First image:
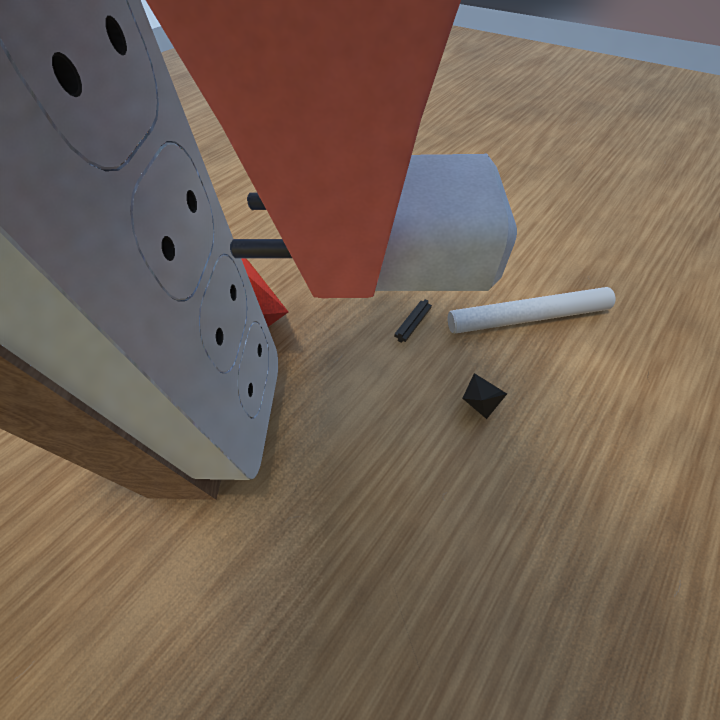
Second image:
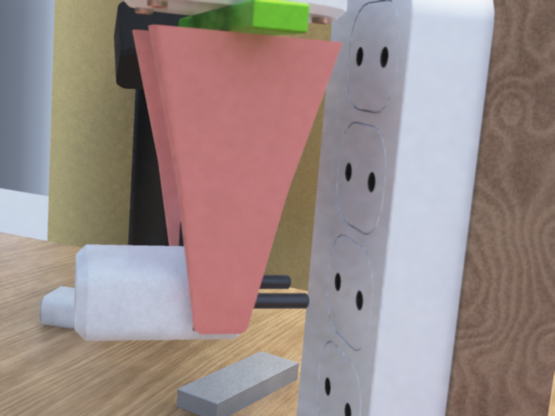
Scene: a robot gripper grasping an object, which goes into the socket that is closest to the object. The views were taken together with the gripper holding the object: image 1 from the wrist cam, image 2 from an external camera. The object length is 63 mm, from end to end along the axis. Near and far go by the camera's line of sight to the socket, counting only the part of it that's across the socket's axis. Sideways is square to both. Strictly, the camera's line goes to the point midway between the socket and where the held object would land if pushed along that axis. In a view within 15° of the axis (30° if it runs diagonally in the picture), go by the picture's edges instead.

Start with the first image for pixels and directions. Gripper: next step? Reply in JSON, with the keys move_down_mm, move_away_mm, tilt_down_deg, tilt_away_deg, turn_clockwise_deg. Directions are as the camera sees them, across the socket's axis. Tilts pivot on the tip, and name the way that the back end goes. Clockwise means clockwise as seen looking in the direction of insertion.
{"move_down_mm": -0.2, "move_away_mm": -0.1, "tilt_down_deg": 0, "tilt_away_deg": 0, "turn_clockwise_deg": 0}
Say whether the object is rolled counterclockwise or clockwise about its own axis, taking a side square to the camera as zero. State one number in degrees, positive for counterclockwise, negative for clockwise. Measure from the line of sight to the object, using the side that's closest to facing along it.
35
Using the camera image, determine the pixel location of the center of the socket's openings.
[180, 223]
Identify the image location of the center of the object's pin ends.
[241, 223]
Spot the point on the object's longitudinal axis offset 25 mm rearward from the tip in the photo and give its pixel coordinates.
[341, 222]
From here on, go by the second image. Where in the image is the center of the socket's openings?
[348, 290]
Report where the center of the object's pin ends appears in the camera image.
[298, 291]
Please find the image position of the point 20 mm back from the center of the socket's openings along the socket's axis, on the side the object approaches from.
[283, 290]
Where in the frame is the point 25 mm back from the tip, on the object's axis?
[213, 290]
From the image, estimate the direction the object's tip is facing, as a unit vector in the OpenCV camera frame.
[0.96, 0.03, 0.26]
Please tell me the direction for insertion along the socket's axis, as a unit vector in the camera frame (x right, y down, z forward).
[0.96, 0.03, 0.26]
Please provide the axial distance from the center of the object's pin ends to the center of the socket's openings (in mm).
15.4
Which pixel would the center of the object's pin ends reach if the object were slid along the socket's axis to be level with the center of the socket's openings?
[348, 291]
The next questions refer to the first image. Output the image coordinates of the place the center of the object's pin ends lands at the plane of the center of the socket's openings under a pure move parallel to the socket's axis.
[181, 224]
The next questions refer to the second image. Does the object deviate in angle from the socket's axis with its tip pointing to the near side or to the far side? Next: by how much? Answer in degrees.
0°
